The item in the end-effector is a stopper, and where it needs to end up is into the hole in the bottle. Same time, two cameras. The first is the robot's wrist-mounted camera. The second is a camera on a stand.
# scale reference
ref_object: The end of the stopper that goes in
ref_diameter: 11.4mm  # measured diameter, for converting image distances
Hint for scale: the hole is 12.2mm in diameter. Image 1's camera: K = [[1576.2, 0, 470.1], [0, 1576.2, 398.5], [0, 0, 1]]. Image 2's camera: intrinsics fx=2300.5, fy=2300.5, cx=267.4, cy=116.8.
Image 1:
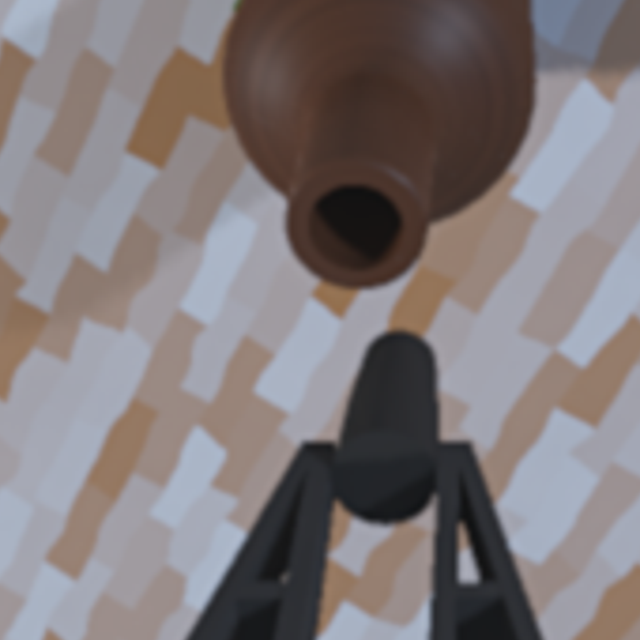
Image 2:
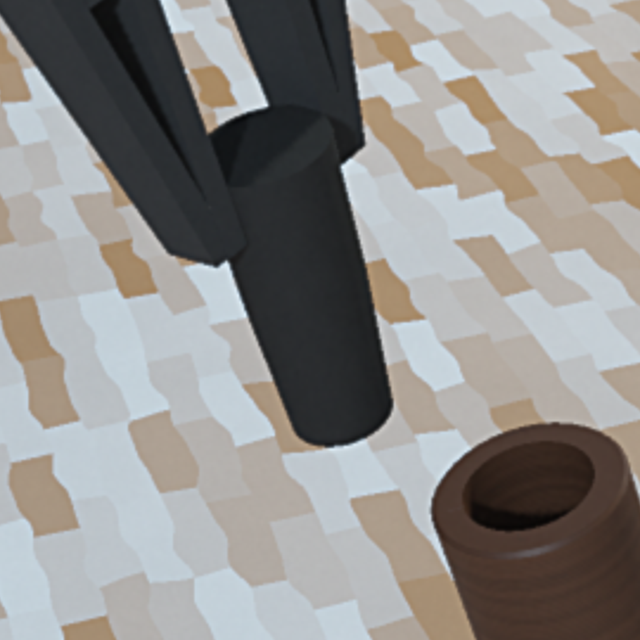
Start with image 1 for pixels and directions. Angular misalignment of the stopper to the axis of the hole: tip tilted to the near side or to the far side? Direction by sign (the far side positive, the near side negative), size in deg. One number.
5

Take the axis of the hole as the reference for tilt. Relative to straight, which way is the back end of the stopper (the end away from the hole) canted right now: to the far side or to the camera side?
Camera side

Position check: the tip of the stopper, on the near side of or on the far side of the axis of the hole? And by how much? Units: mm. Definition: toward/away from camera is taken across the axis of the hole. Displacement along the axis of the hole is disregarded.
far side, 14.3 mm

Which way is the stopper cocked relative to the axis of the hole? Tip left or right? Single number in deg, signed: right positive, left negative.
1
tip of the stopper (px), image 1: [399, 364]
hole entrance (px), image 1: [355, 227]
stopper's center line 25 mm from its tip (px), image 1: [386, 458]
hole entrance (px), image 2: [527, 485]
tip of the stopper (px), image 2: [342, 412]
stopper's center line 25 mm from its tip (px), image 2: [276, 191]
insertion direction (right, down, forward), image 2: [0.31, 0.84, 0.45]
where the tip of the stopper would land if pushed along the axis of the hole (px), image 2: [367, 479]
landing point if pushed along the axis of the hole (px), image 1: [402, 333]

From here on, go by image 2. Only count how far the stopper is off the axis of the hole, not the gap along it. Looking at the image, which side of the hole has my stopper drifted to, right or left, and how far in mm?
Left, 13.5 mm

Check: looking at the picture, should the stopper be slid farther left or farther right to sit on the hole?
Farther right
